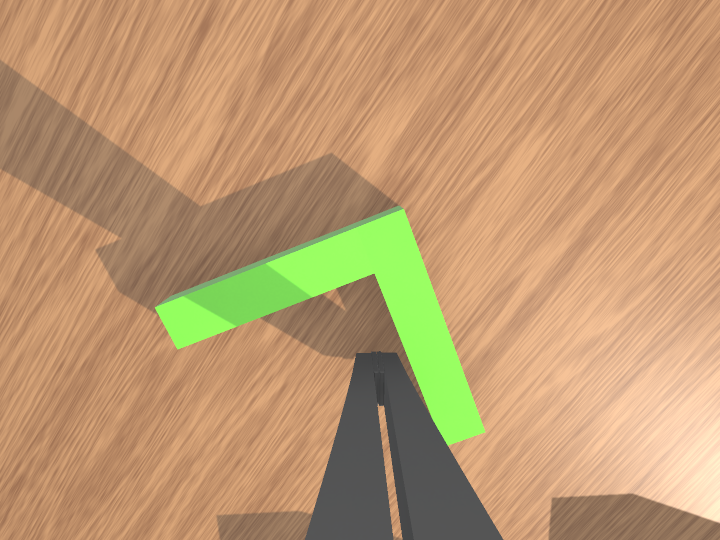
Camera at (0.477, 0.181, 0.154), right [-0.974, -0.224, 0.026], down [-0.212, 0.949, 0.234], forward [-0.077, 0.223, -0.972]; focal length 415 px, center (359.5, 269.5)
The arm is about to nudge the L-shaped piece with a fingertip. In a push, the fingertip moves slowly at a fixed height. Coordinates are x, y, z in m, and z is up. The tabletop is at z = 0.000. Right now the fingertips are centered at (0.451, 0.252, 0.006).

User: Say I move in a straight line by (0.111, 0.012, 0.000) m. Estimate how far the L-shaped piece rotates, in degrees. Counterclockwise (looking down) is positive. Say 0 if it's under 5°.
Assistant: 0
